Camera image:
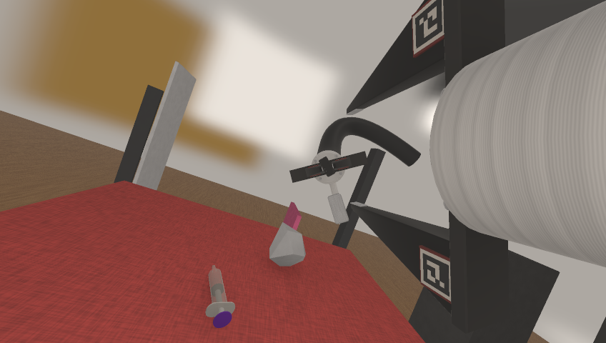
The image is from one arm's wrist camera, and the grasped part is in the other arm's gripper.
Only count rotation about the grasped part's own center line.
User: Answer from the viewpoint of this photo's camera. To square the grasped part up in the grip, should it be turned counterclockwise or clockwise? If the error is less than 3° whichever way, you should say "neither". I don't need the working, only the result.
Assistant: Clockwise
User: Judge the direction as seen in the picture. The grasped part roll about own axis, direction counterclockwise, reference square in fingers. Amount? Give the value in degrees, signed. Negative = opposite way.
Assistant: +15
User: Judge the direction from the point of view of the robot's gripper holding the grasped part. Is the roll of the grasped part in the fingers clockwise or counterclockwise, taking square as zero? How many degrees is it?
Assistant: 15° clockwise
